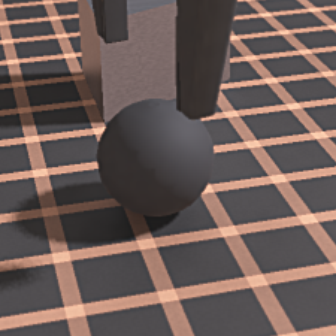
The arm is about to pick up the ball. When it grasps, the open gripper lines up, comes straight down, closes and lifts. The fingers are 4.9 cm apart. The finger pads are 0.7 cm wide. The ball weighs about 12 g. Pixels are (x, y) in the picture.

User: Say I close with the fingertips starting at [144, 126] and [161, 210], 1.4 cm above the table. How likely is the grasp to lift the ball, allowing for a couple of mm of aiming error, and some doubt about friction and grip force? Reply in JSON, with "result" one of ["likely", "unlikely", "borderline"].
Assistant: {"result": "likely"}
